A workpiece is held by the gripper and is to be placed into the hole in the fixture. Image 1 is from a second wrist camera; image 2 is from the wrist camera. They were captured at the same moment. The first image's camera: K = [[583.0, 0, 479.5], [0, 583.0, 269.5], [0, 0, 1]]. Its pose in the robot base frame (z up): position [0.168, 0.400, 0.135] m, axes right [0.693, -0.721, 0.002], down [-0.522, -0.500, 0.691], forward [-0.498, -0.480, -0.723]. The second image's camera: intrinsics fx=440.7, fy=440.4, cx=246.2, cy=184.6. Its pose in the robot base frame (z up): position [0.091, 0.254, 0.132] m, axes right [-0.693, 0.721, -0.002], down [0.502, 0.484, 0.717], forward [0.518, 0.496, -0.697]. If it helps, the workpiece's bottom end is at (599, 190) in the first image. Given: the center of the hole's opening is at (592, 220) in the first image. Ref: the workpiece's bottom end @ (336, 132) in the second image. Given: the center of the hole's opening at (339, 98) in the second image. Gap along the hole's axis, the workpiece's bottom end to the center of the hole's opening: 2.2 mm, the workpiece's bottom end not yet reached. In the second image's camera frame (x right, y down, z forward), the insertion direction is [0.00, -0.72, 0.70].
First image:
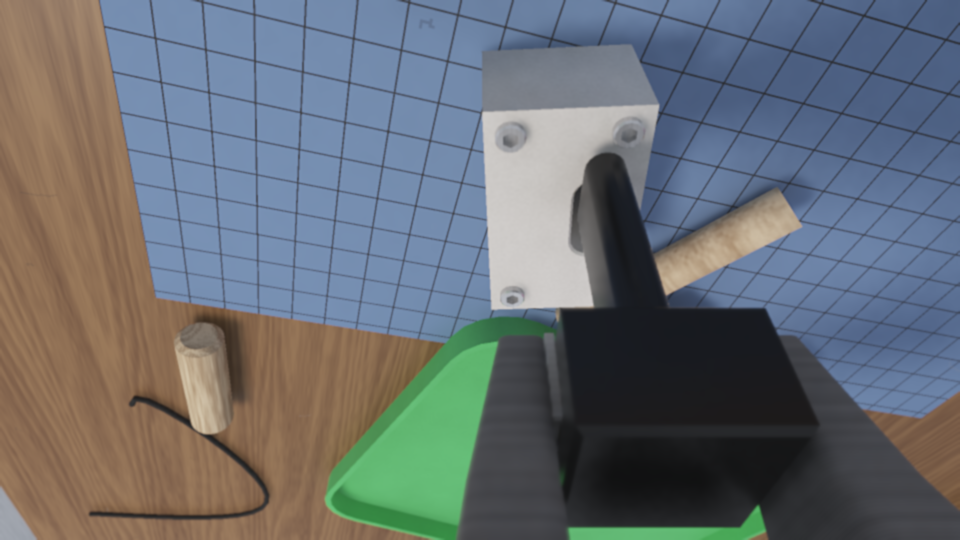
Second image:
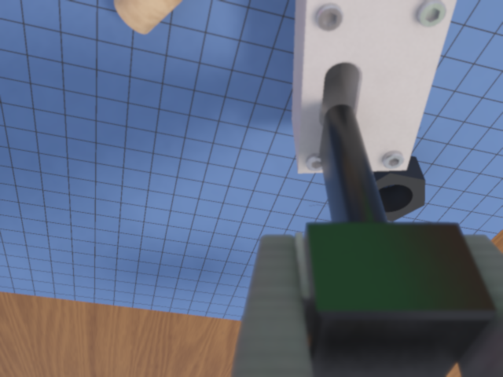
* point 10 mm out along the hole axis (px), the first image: (599, 249)
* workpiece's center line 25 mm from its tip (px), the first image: (619, 271)
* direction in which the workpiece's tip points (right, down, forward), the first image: [0.00, -0.70, 0.71]
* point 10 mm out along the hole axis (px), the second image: (345, 120)
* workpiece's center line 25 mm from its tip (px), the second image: (350, 193)
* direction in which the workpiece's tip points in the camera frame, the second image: [0.00, -0.70, 0.71]
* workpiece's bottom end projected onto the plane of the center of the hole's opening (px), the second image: (335, 127)
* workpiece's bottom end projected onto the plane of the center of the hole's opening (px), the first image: (598, 184)

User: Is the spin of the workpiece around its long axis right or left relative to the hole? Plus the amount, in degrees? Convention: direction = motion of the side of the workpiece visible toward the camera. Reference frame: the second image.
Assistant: 3 degrees right

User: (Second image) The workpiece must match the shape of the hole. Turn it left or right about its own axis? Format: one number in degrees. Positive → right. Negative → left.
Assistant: -3

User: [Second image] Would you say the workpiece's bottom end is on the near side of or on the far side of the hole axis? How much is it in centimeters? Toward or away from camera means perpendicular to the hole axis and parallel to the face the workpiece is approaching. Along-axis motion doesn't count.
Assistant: 1.0 cm to the far side

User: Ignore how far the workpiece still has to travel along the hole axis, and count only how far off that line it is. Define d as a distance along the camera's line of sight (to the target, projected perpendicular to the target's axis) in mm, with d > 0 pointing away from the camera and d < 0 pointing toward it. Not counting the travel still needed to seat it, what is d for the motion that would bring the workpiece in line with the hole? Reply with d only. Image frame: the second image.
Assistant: -10

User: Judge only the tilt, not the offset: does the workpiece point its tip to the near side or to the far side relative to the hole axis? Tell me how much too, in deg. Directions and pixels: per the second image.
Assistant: 1 degree to the far side

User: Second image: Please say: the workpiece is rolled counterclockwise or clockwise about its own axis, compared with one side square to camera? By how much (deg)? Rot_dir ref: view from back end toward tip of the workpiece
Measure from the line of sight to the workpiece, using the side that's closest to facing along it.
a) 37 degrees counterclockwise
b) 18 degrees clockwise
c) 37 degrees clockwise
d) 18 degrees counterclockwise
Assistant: b

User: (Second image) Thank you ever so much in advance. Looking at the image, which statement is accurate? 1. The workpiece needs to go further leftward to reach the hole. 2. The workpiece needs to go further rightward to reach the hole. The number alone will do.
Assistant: 2

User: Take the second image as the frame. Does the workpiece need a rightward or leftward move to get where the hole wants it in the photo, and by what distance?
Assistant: Rightward, 3 mm
